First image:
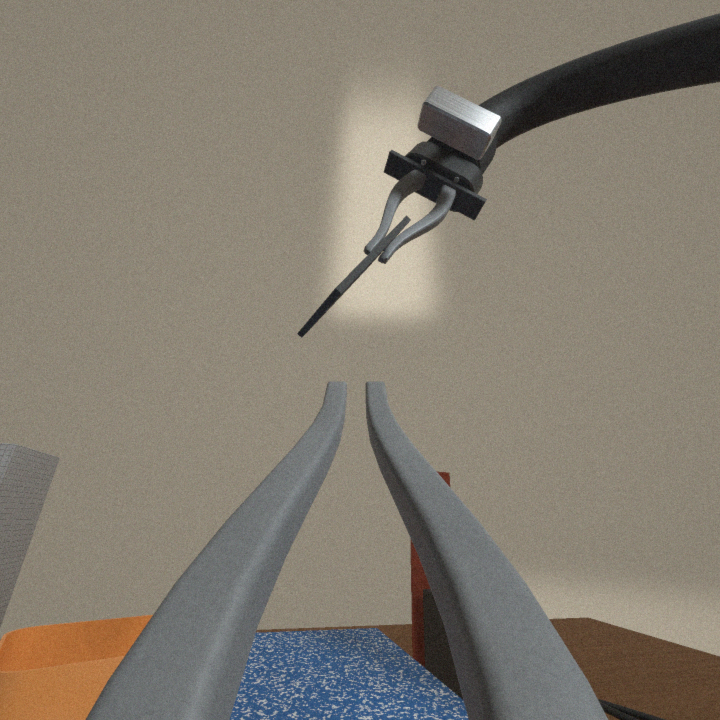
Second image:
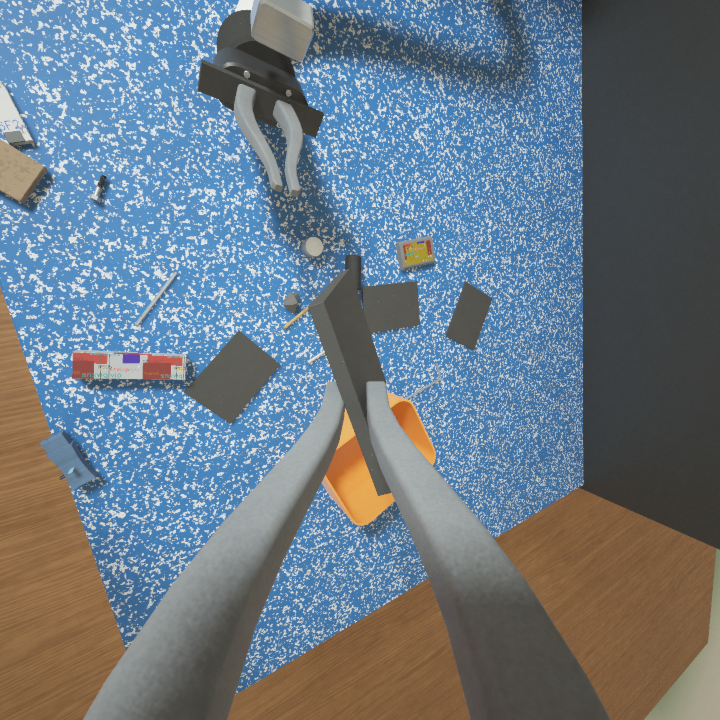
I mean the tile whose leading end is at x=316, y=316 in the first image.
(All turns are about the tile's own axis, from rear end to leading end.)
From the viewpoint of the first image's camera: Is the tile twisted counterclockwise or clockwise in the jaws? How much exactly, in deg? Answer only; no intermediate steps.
clockwise, 18°

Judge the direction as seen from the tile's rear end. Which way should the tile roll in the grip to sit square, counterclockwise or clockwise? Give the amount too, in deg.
clockwise, 18°

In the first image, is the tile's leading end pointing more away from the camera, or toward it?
toward
